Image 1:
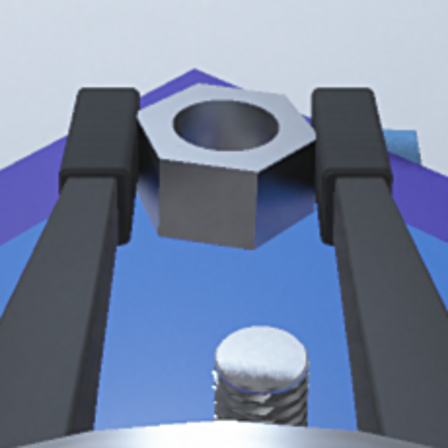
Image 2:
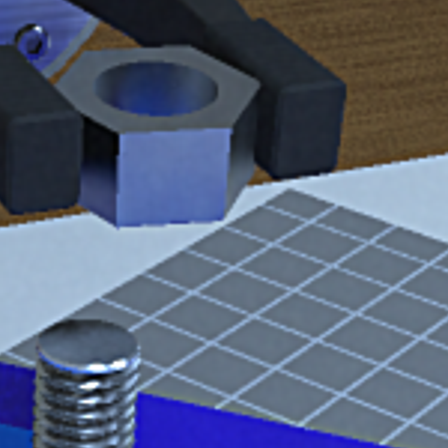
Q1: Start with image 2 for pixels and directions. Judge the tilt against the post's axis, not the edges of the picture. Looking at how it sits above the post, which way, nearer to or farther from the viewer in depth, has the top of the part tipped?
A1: Toward the viewer
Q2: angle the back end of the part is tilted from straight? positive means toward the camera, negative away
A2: +3°
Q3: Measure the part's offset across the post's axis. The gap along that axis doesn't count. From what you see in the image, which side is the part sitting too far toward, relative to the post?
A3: The right
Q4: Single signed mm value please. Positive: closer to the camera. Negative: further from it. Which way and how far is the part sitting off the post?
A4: 1.1
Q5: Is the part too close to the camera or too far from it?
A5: Too close
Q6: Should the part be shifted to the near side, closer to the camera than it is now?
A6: No
